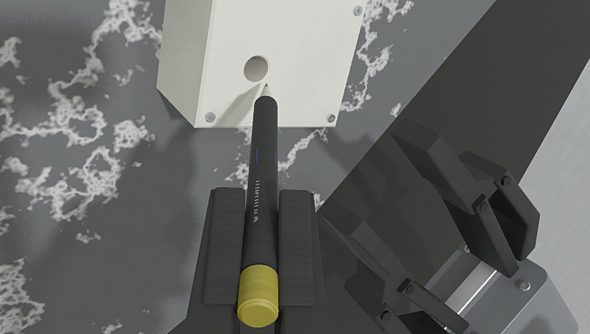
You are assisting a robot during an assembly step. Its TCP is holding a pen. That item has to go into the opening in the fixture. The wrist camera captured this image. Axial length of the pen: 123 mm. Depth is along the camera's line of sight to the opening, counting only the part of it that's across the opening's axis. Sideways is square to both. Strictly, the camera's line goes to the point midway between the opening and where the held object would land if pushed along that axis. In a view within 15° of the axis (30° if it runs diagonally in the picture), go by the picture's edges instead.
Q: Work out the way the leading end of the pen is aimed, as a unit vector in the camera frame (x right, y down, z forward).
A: [-0.03, -0.54, 0.84]
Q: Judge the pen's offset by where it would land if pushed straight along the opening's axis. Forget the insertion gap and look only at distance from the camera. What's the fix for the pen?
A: Move it toward the camera.
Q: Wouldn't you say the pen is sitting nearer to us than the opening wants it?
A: No
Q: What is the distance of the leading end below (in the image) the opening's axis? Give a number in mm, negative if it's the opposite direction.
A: 3
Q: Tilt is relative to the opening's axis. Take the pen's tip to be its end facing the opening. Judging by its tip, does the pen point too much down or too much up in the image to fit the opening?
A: up
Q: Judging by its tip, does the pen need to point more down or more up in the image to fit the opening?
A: down
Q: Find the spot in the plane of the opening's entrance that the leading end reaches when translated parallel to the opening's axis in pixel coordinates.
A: [257, 77]
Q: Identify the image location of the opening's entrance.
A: [256, 69]
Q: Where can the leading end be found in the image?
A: [266, 84]
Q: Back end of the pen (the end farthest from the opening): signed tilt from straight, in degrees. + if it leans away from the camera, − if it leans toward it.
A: -21.6°
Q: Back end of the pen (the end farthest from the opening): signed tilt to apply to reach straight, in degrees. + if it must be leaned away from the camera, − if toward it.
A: 21.6°
